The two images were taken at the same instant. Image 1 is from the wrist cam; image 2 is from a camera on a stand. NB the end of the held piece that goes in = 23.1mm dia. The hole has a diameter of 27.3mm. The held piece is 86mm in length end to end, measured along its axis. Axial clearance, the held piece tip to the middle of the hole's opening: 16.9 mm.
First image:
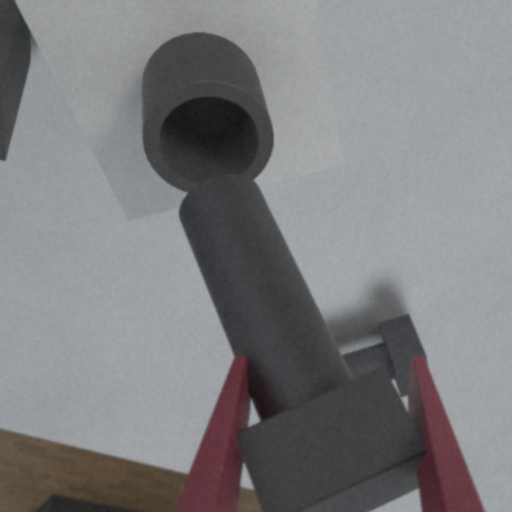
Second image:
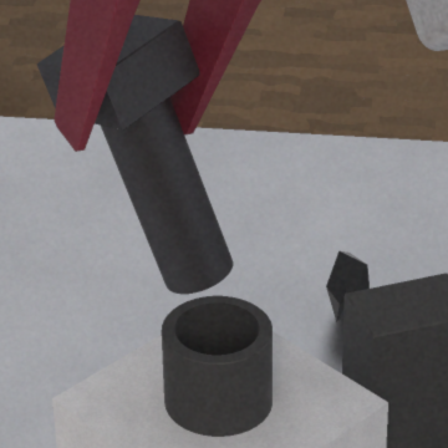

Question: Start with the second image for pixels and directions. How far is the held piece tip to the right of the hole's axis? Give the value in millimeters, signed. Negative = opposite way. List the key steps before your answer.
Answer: Tip at (199,272), hole at (216,328)
Gap along the axis ≈ 16.9 mm
Pushed straight in, it lands at (200,314)
Its miss has a component of 16.2 px to the left
Scale that way ≈ 3.09 px/mm
Offset = 16.2 / 3.09 = 5.2 mm
So: -5.2

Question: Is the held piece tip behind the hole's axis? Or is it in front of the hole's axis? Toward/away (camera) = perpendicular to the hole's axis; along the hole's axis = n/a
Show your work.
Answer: The second image: tip at (199,272), hole at (216,328)
The first image: tip at (220,205), hole at (210,142)
Let g be the gap along the axis, d the offset away from the second image's camera, and s the offset to the right in the second image
s ≈ -5.3 mm
In the second image it looks 17.9 mm out along the axis: 0.79 g + 0.62 d = 17.9
In the first image it looks 0.3 mm across the axis (right is positive): -0.55 d - 0.84 s = 0.3
Solving: g = 16.7 mm, d = 7.5 mm
So: behind

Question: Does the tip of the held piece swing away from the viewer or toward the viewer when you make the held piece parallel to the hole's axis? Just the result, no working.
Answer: away
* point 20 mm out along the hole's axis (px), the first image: (216,184)
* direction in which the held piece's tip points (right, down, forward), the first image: [-0.40, -0.80, 0.45]
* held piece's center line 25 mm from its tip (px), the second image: (173,208)
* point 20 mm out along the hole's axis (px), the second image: (215,278)
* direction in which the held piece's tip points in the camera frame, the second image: [0.36, 0.84, 0.42]
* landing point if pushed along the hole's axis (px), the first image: (215,170)

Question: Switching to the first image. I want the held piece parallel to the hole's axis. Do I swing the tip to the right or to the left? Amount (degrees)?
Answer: 12 degrees right

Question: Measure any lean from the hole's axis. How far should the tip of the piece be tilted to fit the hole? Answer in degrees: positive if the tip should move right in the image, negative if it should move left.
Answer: +12°
